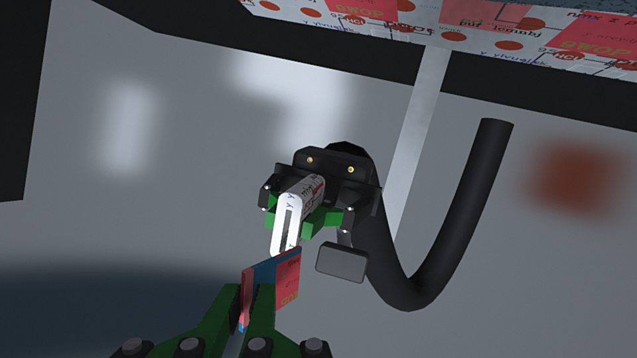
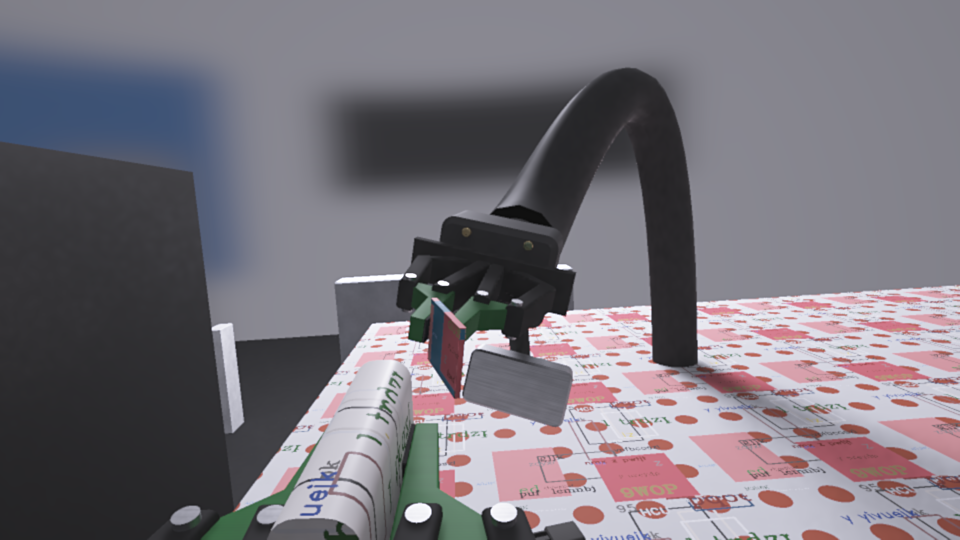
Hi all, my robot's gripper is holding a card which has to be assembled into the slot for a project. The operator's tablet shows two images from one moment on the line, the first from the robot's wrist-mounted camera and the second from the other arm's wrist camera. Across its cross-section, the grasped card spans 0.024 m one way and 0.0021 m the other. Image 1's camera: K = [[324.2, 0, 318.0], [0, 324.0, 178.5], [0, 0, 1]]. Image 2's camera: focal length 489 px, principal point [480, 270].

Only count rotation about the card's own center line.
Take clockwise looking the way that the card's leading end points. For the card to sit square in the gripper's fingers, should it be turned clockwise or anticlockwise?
anticlockwise

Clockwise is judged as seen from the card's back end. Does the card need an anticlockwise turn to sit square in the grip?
yes

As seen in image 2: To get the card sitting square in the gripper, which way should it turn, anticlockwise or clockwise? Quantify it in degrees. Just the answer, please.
clockwise, 6°

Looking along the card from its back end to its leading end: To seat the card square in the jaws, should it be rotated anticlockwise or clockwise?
anticlockwise
